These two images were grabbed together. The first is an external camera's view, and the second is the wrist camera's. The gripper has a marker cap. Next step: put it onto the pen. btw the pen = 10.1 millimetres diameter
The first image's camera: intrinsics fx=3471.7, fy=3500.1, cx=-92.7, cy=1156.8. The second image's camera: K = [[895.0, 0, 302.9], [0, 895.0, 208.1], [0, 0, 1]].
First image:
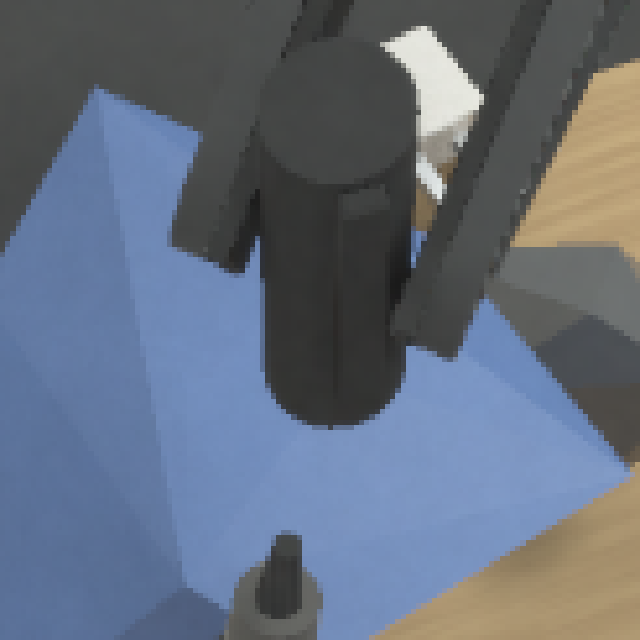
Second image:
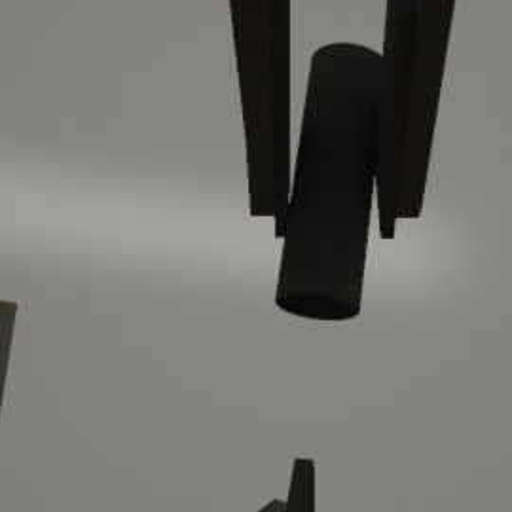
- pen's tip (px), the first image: [287, 545]
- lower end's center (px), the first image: [334, 365]
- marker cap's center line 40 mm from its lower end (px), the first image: [337, 142]
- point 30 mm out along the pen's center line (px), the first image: [320, 366]
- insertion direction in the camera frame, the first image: [0.00, 0.39, 0.92]
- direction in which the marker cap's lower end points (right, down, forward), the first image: [0.11, 0.25, 0.96]
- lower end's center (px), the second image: [316, 308]
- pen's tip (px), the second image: [304, 459]
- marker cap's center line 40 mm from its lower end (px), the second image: [345, 88]
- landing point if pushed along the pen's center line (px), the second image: [303, 461]
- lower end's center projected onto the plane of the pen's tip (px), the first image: [308, 502]

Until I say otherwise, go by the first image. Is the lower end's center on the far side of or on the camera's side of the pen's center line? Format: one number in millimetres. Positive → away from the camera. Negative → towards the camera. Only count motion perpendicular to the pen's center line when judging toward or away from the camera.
5.4

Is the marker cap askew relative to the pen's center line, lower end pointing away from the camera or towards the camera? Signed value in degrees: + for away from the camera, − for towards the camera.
10

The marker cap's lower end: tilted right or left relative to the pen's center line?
right

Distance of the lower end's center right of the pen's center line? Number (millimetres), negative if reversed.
1.3
